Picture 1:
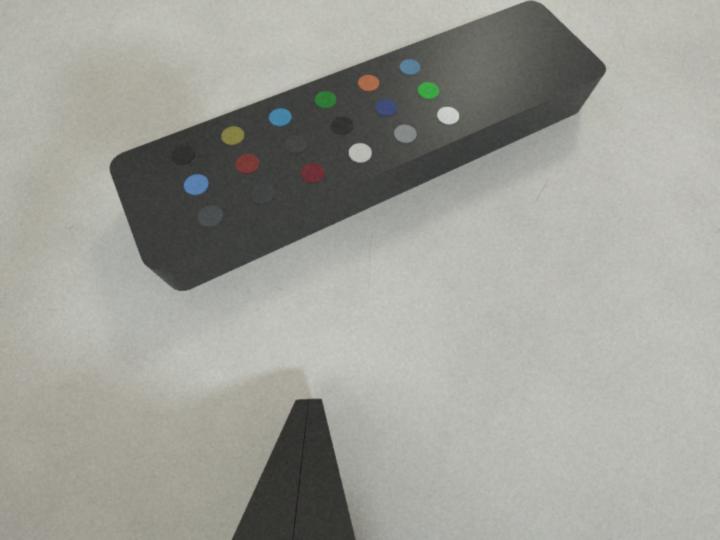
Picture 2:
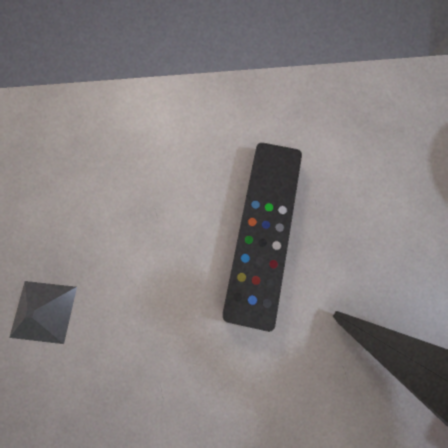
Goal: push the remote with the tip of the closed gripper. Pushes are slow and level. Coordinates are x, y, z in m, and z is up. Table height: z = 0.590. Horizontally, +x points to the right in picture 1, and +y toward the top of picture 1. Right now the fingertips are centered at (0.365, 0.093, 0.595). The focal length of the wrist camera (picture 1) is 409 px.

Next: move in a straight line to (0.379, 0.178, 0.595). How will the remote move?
It slides, and turns clockwise by about 10° (seen from above).
